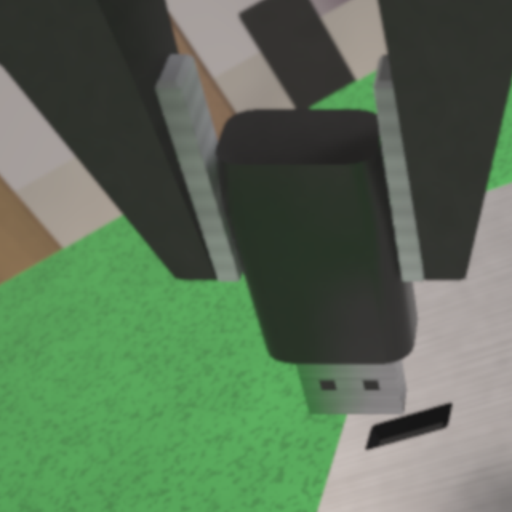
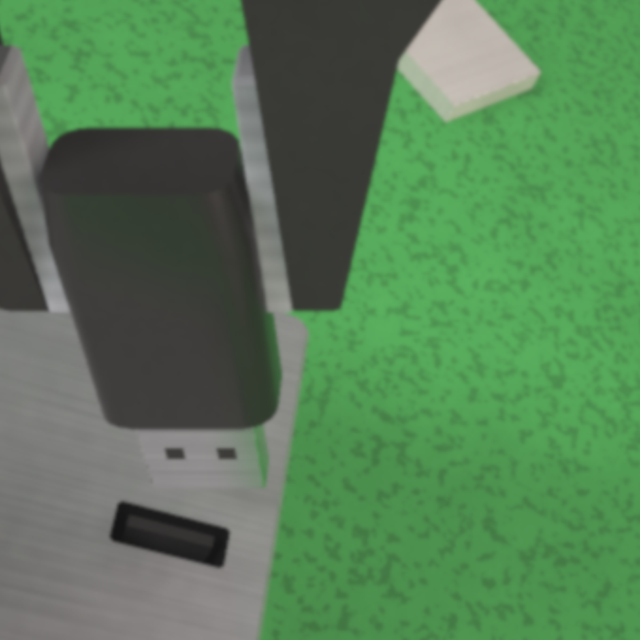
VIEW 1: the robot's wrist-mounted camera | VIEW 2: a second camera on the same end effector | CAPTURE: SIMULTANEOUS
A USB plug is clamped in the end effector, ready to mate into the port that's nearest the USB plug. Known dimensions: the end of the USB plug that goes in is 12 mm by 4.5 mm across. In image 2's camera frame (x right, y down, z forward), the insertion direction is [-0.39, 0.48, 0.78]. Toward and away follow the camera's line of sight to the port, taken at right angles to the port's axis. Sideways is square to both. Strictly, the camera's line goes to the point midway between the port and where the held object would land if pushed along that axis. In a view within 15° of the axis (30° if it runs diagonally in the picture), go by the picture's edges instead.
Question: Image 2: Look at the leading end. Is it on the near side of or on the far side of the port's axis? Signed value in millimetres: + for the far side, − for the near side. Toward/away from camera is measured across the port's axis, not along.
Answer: 4
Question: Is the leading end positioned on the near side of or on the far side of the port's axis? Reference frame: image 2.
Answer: far side
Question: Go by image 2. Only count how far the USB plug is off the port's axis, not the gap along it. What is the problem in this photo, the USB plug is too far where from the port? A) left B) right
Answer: B
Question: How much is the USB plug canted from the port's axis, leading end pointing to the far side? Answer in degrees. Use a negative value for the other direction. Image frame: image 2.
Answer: -2
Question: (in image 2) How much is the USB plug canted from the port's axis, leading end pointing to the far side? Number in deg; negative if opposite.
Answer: -2
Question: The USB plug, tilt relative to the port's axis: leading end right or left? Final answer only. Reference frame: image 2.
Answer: right
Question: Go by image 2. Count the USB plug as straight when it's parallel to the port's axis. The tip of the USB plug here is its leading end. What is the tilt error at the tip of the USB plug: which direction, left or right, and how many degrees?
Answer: Right, 24°
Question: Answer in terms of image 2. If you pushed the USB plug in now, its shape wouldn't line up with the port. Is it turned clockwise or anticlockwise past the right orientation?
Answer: It's turned anticlockwise past it.
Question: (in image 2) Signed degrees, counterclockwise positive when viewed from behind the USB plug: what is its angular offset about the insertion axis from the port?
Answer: +2
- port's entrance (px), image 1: [408, 426]
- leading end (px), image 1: [358, 402]
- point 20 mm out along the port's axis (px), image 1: [330, 314]
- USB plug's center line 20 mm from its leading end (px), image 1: [332, 284]
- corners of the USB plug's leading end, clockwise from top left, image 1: [314, 389], [407, 389], [404, 415], [308, 415]
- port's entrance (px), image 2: [171, 534]
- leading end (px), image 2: [211, 473]
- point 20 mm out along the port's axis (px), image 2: [215, 441]
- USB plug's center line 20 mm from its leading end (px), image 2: [180, 335]
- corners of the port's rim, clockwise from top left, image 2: [118, 499], [231, 528], [223, 569], [108, 540]
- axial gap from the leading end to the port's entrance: 9 mm
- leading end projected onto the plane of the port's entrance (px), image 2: [193, 511]
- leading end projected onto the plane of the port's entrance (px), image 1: [392, 448]
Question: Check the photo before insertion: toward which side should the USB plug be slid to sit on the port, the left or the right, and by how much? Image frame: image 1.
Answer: The right, 3 mm
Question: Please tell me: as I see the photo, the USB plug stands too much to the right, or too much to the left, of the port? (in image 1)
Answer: Too much to the left
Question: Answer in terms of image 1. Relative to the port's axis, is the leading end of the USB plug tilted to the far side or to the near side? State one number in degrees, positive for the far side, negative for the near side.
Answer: 19
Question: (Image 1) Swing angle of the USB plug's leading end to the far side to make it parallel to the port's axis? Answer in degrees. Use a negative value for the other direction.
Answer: -19
